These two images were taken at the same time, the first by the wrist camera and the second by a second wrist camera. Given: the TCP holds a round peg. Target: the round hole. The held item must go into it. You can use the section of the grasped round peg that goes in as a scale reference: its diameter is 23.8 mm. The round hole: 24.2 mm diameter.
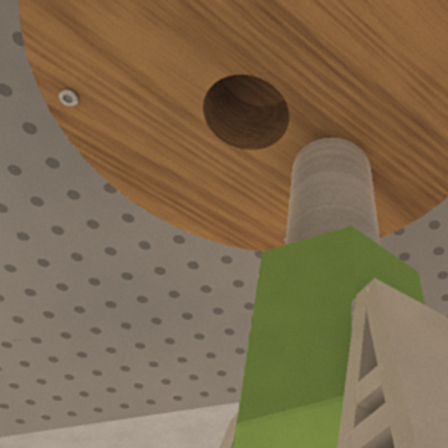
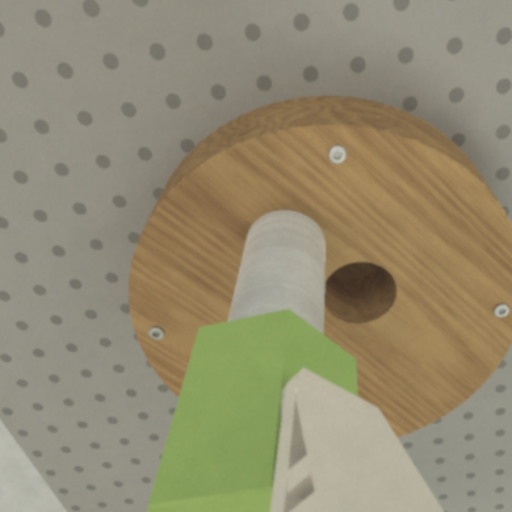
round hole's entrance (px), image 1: (246, 113)
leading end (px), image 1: (331, 172)
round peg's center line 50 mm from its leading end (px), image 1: (333, 283)
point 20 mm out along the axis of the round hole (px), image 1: (235, 151)
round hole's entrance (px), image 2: (359, 293)
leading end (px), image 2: (286, 245)
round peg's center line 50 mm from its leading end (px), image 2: (271, 362)
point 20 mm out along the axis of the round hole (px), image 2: (365, 332)
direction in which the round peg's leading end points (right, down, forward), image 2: [0.03, -0.62, 0.78]
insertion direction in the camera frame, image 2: [-0.02, -0.57, 0.82]
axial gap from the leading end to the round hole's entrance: 2.3 mm
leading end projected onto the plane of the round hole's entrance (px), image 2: (286, 241)
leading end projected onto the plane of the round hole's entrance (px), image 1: (332, 168)
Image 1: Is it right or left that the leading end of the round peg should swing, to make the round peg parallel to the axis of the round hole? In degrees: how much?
right, 2°
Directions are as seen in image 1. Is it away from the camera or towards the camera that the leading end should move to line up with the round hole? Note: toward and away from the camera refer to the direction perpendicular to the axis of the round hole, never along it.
towards
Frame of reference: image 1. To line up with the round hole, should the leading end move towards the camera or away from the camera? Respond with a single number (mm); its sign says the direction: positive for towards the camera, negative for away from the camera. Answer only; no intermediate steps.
+13.3
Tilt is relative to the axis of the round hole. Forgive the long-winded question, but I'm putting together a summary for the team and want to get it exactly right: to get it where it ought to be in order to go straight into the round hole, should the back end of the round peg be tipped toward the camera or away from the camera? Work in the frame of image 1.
Away
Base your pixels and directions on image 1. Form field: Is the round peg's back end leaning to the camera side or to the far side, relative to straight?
The back end leans 4° to the camera side.
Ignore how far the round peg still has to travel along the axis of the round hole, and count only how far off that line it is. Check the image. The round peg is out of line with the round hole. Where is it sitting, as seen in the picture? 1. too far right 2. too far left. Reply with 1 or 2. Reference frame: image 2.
2
